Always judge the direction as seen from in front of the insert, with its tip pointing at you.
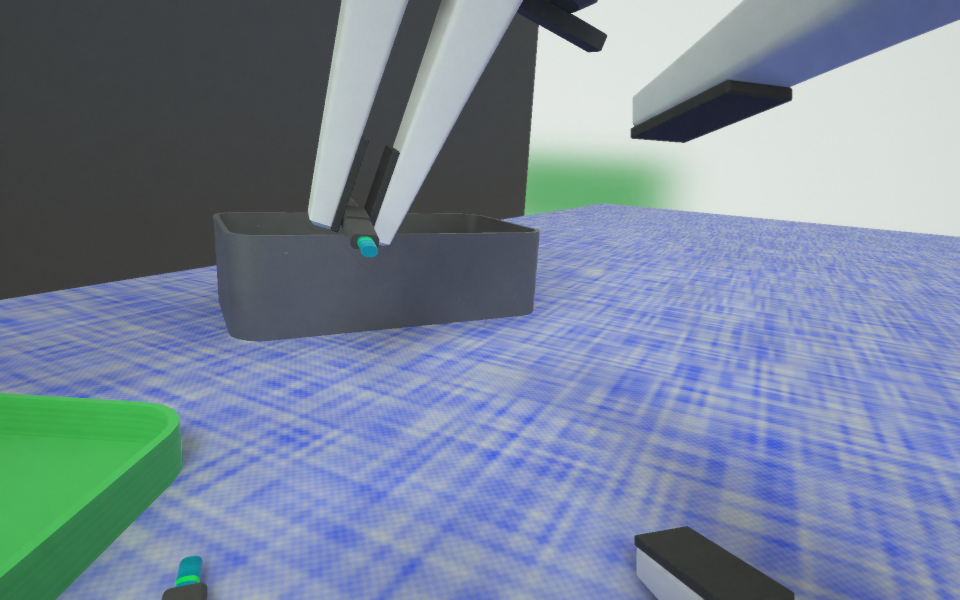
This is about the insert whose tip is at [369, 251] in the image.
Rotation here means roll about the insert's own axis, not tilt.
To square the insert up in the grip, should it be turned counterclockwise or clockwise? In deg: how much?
14° clockwise
